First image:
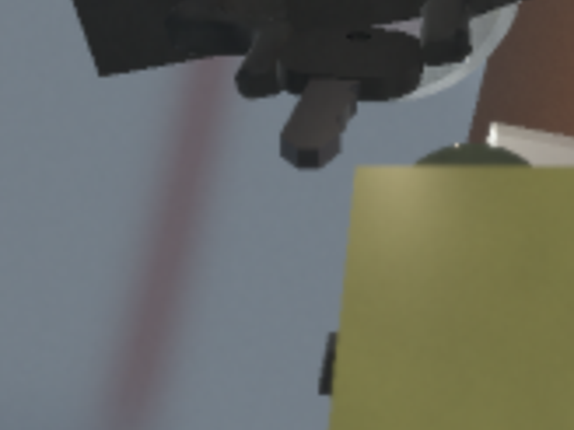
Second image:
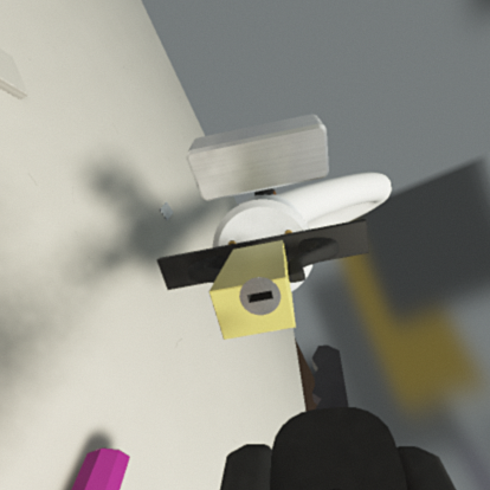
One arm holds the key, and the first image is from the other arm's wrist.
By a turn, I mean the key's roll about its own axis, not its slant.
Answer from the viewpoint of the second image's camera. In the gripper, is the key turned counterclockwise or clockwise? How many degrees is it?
12.6° counterclockwise

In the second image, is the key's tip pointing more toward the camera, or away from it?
away

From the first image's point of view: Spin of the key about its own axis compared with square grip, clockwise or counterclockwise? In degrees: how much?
12.6° clockwise

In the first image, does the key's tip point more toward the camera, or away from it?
toward

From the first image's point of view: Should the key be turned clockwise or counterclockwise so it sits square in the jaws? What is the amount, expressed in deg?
12.6° counterclockwise
